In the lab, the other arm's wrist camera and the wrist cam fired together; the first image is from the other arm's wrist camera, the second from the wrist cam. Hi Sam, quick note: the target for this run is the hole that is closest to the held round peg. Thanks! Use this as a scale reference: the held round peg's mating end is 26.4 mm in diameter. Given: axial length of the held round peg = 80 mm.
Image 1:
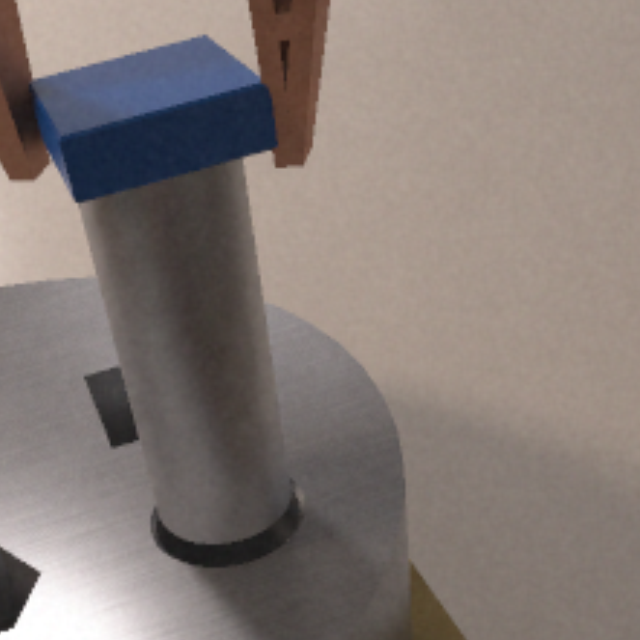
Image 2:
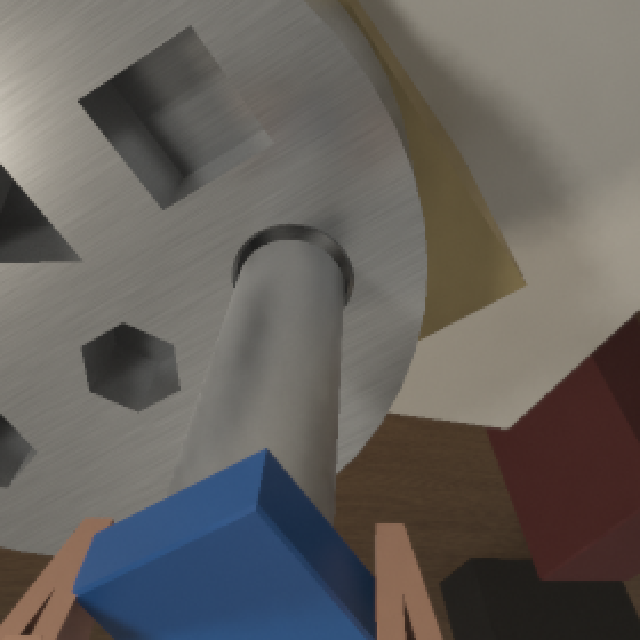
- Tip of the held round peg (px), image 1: (224, 497)
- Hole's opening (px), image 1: (227, 512)
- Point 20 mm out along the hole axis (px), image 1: (210, 431)
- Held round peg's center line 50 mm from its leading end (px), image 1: (177, 265)
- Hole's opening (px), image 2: (292, 278)
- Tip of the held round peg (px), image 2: (291, 287)
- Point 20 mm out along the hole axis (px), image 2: (283, 327)
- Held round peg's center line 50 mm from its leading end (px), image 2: (261, 447)
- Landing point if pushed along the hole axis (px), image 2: (292, 278)
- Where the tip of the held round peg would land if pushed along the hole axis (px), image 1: (227, 512)
